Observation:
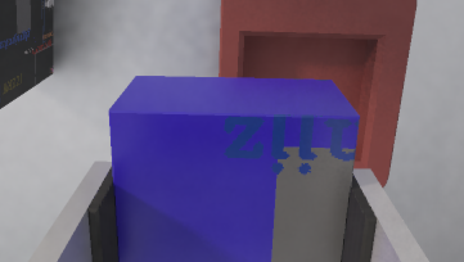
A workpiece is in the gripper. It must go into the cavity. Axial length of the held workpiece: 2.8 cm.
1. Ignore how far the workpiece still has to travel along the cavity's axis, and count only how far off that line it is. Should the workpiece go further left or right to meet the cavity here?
right
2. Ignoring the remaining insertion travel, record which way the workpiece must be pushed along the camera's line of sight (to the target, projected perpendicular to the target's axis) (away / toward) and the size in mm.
Away, 8 mm
